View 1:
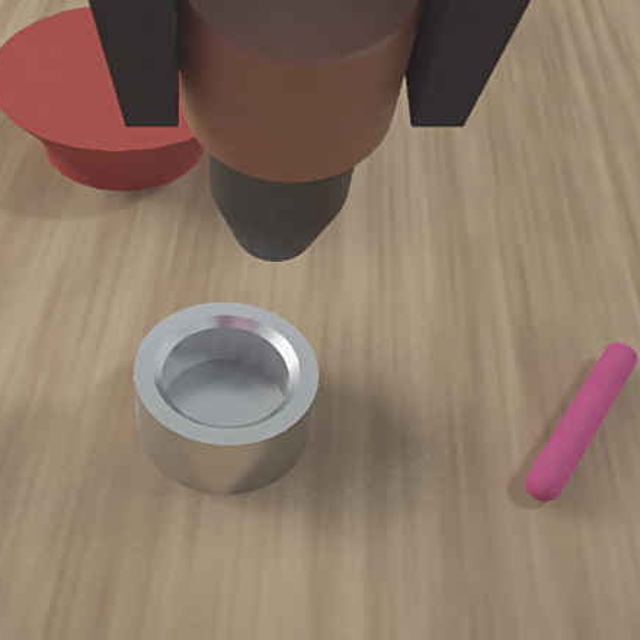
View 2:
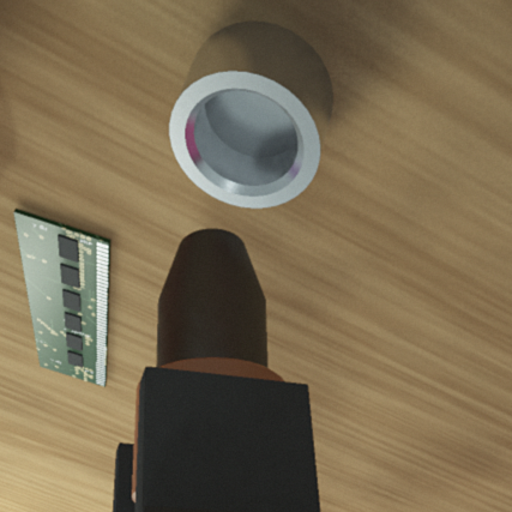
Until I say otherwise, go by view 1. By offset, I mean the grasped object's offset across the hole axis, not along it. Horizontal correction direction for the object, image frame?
left
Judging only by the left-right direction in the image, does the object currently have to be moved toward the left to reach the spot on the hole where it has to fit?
Yes
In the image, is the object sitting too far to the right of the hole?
Yes
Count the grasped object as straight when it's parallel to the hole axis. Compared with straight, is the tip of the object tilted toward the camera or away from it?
The tip is tilted 16° away from the camera.
